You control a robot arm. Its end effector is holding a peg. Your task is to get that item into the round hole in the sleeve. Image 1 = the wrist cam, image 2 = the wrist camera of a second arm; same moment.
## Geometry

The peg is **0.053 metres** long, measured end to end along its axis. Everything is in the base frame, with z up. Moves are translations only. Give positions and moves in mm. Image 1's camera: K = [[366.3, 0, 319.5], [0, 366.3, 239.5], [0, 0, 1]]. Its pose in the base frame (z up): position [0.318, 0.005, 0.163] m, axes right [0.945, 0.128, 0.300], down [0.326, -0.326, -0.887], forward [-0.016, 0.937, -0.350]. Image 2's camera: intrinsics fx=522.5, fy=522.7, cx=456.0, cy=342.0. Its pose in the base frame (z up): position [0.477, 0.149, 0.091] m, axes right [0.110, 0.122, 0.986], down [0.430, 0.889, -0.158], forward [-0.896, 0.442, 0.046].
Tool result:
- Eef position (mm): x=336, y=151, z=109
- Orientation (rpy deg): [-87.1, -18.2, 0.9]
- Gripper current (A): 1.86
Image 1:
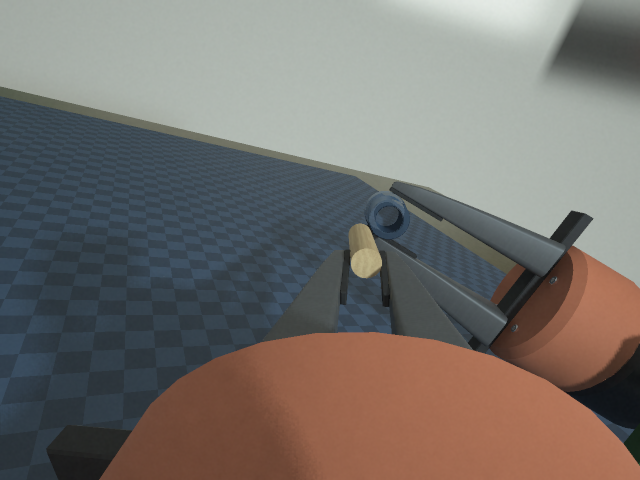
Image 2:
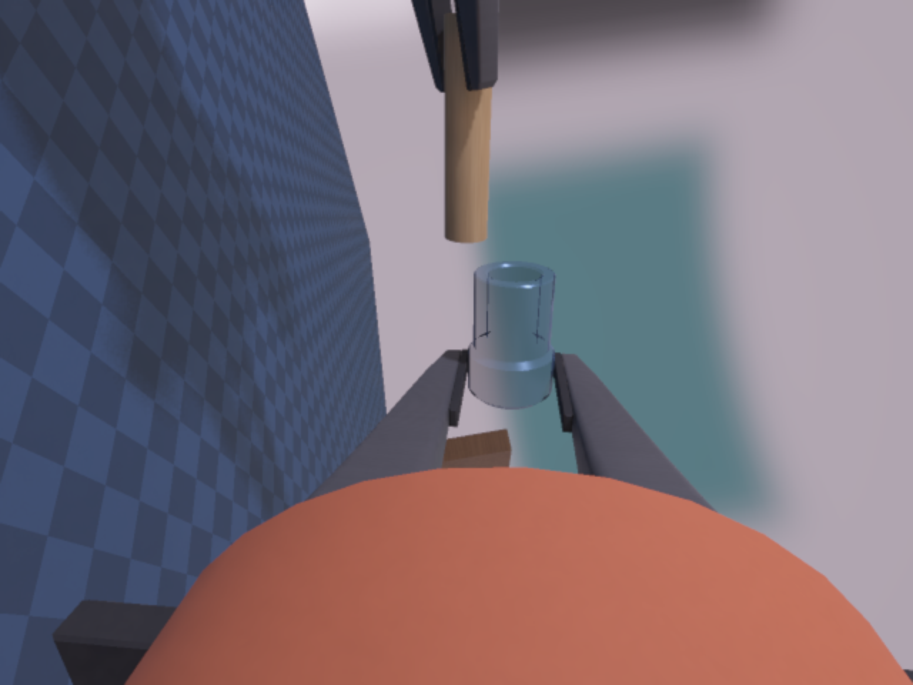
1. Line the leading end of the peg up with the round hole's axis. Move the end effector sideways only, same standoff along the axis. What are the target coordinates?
x=349, y=152, z=120
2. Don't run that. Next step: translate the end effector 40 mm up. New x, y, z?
x=336, y=151, z=149
